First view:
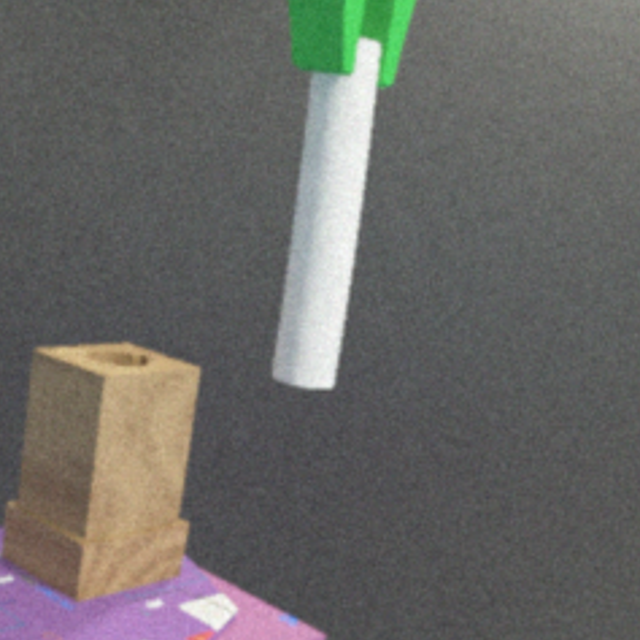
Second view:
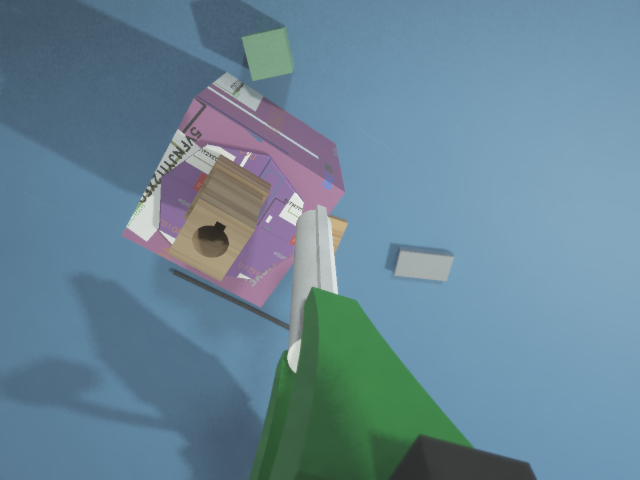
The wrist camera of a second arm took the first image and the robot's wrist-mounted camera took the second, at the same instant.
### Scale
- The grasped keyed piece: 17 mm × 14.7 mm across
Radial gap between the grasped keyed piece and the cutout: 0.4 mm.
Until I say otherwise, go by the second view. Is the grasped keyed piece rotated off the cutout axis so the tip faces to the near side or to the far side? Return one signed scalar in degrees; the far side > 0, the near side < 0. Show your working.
Tip at [313, 226]
30 mm back along its center line: [314, 262]
If it were straight, that would be at [314, 262]
The difference has a component of 0.0 px to the near side
At about 2.46 px/mm, that's 0.0 / 2.46 = 0.0 mm
Its tail end leans asin(0.0 / 30) = 0° that way
=> 0

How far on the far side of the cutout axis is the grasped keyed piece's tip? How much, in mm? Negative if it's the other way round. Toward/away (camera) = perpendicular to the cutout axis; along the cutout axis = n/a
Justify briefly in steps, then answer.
The second view: tip at [313, 226], cutout at [210, 241]
The first view: tip at [302, 379], cutout at [116, 358]
Let g be the gap along the axis, d the offset away from the second view's camera, and s the offset to the right in the second view
s ≈ 40.6 mm
In the second view it looks -21.9 mm out along the axis: 0.49 g + 0.85 d - 0.18 s = -21.9
In the first view it looks 0.9 mm out along the axis: 0.98 g - 0.19 d - 0.09 s = 0.9
Solving: g = 1.2 mm, d = -17.9 mm
=> -17.9

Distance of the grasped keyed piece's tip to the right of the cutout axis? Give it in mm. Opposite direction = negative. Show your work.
Tip at [313, 226], cutout at [210, 241]
Gap along the axis ≈ 1.4 mm
Pushed straight in, it lands at [313, 224]
Its miss has a component of 97.1 px right
Scale that way ≈ 2.39 px/mm
Offset = 97.1 / 2.39 = 40.6 mm
=> 40.6

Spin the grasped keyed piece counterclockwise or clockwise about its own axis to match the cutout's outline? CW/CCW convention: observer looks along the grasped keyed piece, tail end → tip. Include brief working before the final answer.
Across its tip, its midline runs from [297, 220] to [329, 231]
Matched to the cutout, that would run from [298, 217] to [328, 234]
So it's rolled about 13° counterclockwise
=> clockwise

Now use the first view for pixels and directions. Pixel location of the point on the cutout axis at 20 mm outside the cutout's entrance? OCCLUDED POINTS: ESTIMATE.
[126, 275]

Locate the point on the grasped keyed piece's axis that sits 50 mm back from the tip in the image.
[333, 169]

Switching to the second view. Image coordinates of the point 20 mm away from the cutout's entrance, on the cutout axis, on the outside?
[200, 265]

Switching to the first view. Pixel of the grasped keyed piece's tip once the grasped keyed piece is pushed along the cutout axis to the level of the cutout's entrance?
[301, 385]
